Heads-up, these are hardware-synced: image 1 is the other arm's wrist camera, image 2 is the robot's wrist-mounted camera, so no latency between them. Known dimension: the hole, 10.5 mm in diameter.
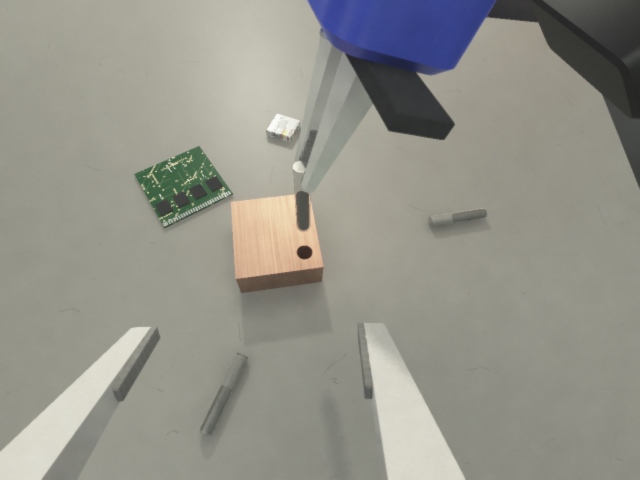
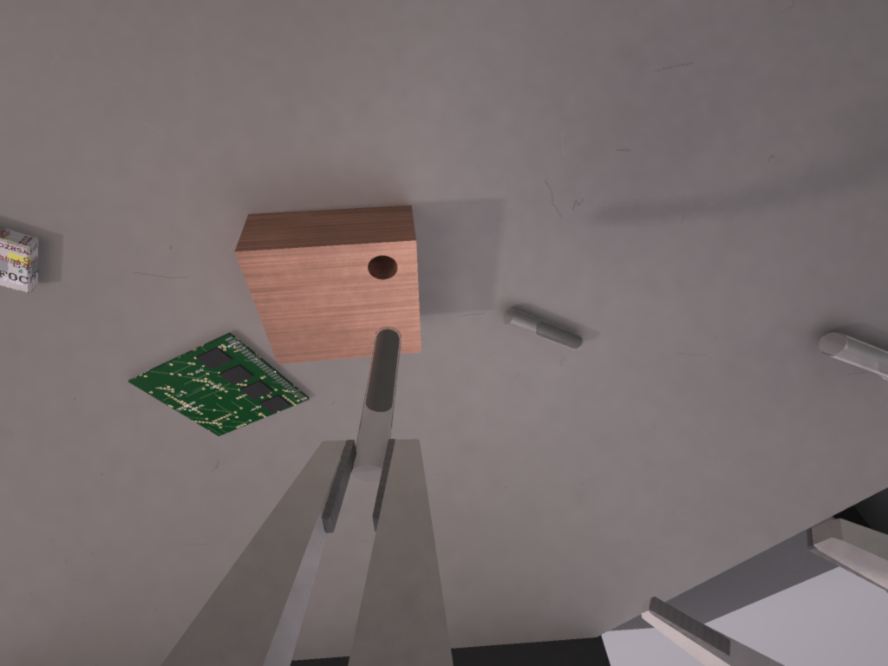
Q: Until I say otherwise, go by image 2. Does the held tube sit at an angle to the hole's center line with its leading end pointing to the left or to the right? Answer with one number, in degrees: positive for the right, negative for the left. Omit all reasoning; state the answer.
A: 7
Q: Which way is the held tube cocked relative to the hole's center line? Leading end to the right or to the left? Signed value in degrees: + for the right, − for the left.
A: 7
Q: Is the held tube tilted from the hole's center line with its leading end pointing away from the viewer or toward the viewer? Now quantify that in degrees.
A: Toward, 1°
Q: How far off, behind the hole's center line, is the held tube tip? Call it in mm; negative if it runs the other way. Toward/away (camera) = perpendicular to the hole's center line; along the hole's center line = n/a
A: 0.9
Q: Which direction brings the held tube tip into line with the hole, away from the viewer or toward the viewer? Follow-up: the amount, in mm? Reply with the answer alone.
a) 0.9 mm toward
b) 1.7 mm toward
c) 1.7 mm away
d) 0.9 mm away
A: a
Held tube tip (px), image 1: (303, 227)
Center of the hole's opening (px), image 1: (304, 252)
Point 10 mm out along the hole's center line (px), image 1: (304, 244)
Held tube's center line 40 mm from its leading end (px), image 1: (301, 175)
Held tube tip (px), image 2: (388, 334)
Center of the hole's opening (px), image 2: (382, 267)
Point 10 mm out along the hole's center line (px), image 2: (383, 285)
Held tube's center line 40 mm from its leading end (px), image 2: (372, 452)
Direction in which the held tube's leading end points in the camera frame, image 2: [0.01, -0.71, 0.71]
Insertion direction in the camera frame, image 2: [-0.12, -0.70, 0.70]
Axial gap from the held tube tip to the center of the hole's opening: 32.9 mm
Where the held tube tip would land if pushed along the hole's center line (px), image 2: (385, 269)
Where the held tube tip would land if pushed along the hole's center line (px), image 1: (303, 253)
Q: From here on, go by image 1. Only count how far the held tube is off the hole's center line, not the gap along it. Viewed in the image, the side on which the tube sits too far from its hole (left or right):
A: Left
